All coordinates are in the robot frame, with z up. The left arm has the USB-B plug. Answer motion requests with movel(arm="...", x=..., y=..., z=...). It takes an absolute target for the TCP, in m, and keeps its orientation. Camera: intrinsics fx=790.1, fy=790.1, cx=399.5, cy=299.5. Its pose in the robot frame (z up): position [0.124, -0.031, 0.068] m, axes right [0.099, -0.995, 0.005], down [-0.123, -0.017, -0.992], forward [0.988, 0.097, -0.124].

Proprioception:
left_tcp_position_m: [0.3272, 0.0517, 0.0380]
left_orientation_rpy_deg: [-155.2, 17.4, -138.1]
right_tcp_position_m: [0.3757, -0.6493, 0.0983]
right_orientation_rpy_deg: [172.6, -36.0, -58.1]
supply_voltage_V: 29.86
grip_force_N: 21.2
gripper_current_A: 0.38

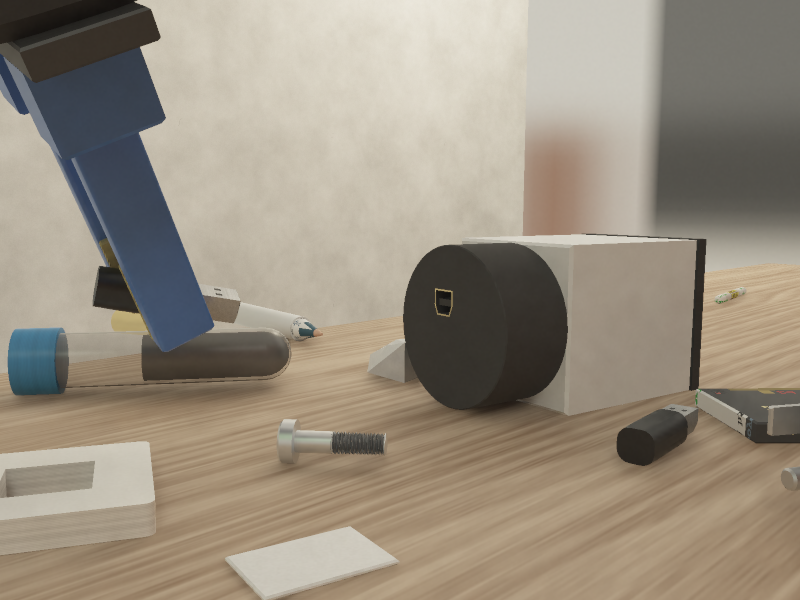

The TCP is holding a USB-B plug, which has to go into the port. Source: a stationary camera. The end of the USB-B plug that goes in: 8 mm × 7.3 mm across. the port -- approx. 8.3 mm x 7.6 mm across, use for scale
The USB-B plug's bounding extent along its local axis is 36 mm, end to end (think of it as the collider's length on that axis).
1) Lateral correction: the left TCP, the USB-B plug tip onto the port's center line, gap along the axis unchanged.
movel(arm="left", x=0.3270, y=0.0515, z=0.0343)
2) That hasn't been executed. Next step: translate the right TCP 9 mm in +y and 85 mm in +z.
movel(arm="right", x=0.3757, y=-0.6403, z=0.1833)
